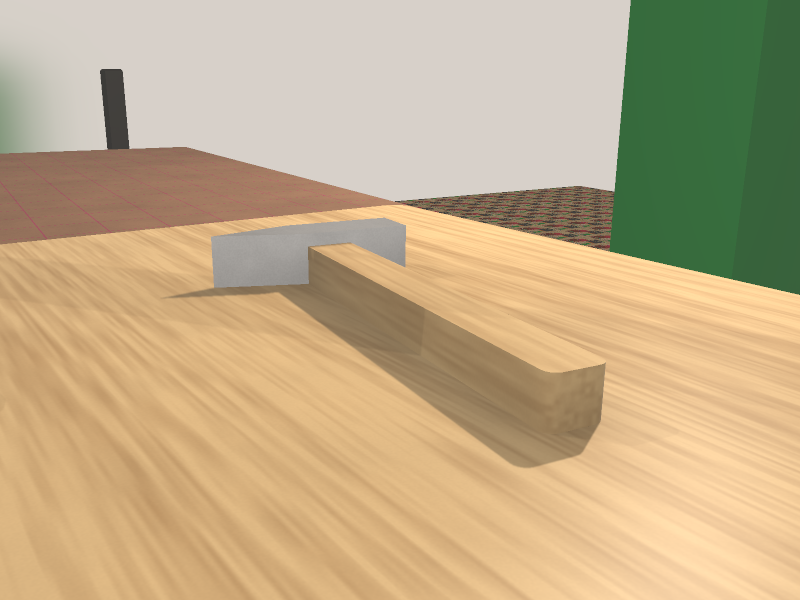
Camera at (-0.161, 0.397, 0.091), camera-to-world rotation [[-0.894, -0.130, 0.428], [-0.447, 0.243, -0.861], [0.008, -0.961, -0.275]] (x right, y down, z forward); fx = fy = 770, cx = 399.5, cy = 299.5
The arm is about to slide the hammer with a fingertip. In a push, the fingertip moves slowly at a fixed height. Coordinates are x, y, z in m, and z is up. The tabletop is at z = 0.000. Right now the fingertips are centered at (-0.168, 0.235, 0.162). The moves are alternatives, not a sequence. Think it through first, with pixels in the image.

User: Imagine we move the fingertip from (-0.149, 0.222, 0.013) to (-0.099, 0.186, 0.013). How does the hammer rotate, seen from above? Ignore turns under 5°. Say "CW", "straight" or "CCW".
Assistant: Center of mass: (334, 256)
Path: (689, 432) to (527, 350)
Looking along the push, its line passes 0.001 m right of the center of mass.
That leaves almost no lever to turn it.
Answer: straight

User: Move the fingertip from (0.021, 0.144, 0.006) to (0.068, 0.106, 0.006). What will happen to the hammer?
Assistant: Center of mass: (334, 256)
Path: (279, 290) to (244, 260)
Looking along the push, its line passes 0.035 m left of the center of mass.
Pushing on the left turns it clockwise.
Answer: It slides, and turns clockwise by about 40° (seen from above).
